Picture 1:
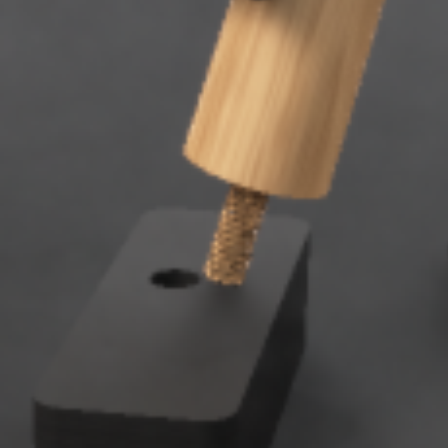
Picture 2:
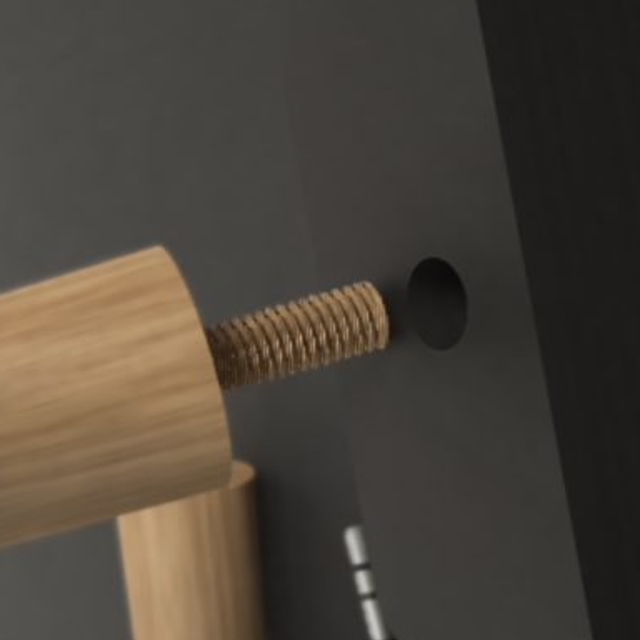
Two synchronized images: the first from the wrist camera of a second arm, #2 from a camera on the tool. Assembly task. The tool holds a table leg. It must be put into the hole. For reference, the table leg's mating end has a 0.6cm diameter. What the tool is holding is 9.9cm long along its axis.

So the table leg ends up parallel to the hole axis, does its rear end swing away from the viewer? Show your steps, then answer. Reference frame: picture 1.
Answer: If it were straight, the table leg would be seen about 69° from end-on
It's seen about 73° from end-on
Its rear end leans 73 - 69 = 4° away from the viewer, so its tip points toward the viewer
Answer: no
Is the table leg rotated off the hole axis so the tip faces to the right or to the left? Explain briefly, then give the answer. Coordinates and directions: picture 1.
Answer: Tip at (223,277)
30 mm back along its center line: (285,74)
If it were straight, that would be at (227,69)
The difference has a component of 58.0 px to the right
At about 7.4 px/mm, that's 58.0 / 7.4 = 7.8 mm
Its rear end leans asin(7.8 / 30) = 15° that way, so its tip points to the left
Answer: left
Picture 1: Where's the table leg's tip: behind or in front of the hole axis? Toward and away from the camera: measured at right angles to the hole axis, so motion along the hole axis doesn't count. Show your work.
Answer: Picture 1: tip at (223,277), hole at (175,278)
Picture 2: tip at (374,314), hole at (436,304)
Let g be the gap along the axis, d the offset away from picture 1's camera, and s the offset to the right in picture 1
s ≈ 6.9 mm
In picture 1 it looks 0.2 mm out along the axis: 0.93 g + 0.37 d = 0.2
In picture 2 it looks -0.1 mm across the axis (down is positive): 0.98 d + 0.2 s = -0.1
Solving: g = 0.8 mm, d = -1.5 mm
Answer: in front
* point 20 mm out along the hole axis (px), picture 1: (176,143)
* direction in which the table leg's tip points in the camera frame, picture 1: [-0.26, 0.87, 0.42]
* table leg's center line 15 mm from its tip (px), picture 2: (202,363)
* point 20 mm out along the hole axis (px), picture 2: (203,344)
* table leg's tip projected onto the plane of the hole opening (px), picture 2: (383,312)
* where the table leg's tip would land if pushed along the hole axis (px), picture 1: (223,283)
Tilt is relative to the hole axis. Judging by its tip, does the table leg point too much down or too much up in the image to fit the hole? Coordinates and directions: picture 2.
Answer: up
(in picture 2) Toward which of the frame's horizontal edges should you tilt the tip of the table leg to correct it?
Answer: Toward the bottom edge
